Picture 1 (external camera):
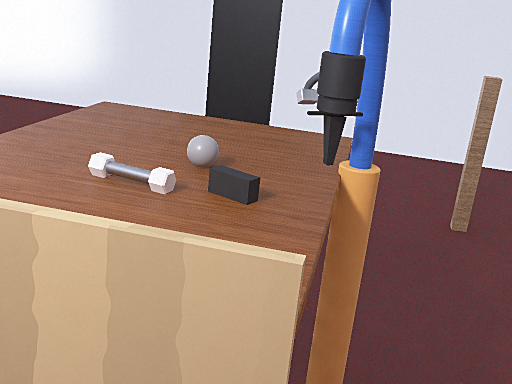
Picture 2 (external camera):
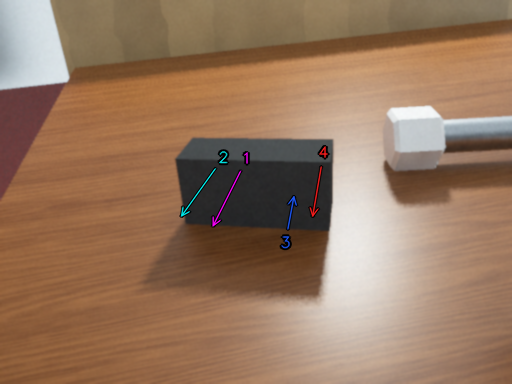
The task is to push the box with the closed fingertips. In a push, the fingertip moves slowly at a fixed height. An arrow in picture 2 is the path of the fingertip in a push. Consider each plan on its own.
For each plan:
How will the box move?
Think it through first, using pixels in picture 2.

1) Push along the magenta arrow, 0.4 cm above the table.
Center of mass: [258, 182]
Path: [240, 171] to [213, 225]
Looking along the push, its line passes 2.4 cm right of the center of mass.
Pushing on the right turns it counterclockwise.
Answer: It slides, and turns counterclockwise by about 50° (seen from above).

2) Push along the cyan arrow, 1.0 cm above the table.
Center of mass: [258, 182]
Path: [215, 168] to [181, 215]
Looking along the push, its line passes 4.3 cm right of the center of mass.
Pushing on the right turns it counterclockwise.
Answer: It slides, and turns counterclockwise by about 40° (seen from above).
